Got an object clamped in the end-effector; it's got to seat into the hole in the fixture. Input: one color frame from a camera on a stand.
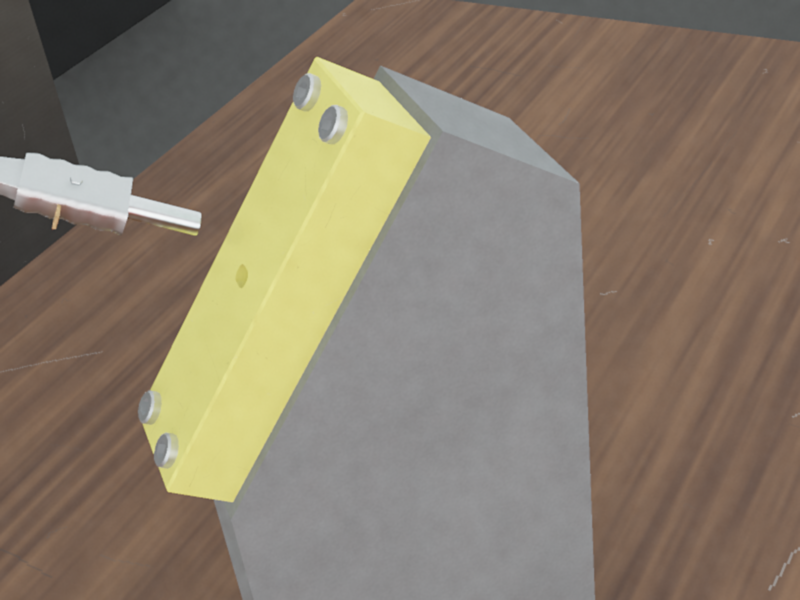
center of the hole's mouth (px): (241, 276)
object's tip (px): (198, 224)
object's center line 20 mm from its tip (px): (87, 196)
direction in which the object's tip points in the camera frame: [0.93, 0.22, 0.30]
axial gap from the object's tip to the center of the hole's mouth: 1.23 cm
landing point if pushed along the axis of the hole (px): (257, 241)
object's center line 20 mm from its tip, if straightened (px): (94, 193)
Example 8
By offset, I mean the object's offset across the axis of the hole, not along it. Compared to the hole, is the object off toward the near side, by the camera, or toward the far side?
Toward the near side, 2.4 mm.
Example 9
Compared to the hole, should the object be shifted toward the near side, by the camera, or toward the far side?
Toward the far side, 2.4 mm.
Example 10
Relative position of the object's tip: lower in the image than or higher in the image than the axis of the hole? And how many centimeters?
0.70 cm higher
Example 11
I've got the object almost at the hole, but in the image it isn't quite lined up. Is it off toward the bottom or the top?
top
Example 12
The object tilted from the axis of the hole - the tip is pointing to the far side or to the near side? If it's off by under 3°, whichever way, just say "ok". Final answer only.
near side
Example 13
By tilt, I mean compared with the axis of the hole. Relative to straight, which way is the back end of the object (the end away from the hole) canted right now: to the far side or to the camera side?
Far side
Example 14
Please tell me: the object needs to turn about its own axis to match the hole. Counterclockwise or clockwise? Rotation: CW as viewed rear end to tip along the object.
counterclockwise
